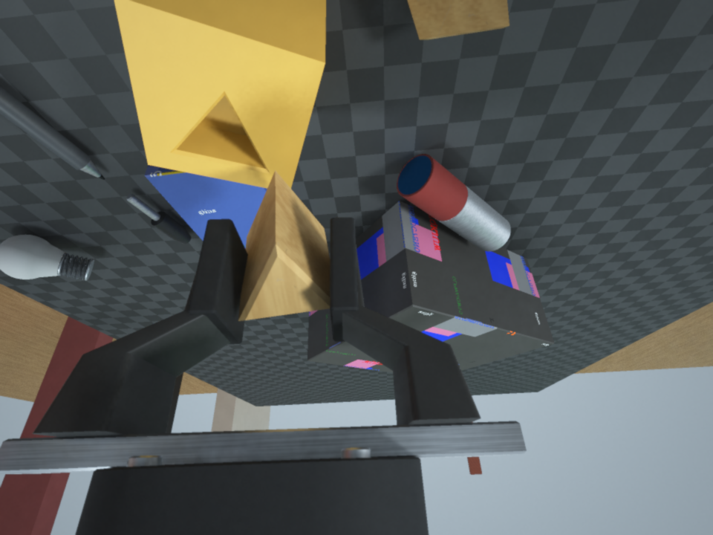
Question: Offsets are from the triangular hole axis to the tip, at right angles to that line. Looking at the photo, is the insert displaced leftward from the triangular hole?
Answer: No

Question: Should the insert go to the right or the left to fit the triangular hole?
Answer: It should go to the left.

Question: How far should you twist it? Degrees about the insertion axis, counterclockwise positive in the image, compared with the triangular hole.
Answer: -18

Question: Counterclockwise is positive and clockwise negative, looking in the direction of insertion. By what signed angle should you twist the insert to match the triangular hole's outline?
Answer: -18°

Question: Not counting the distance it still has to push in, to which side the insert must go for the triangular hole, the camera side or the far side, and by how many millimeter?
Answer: To the camera side, 13.6 mm.

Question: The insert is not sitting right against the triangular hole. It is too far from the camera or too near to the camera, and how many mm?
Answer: Too far from the camera, by 13.6 mm.

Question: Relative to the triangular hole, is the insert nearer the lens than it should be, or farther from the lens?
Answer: Farther

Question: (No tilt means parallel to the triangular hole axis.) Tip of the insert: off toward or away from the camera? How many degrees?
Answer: Away, 21°

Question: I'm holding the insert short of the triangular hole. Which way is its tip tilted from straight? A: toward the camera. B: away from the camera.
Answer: B

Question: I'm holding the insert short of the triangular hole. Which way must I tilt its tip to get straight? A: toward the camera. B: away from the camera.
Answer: A
